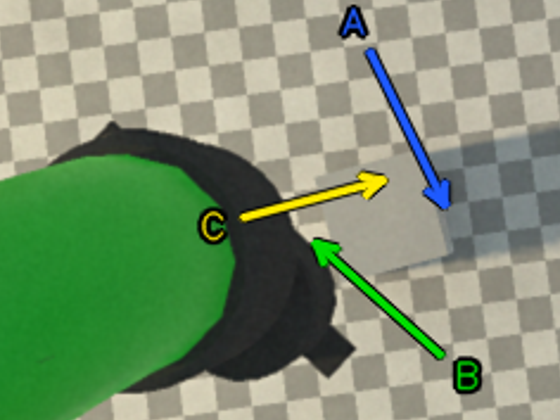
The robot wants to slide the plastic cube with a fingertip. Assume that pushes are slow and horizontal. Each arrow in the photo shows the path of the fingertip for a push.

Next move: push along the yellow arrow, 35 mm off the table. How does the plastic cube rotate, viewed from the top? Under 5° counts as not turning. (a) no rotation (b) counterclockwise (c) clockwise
c
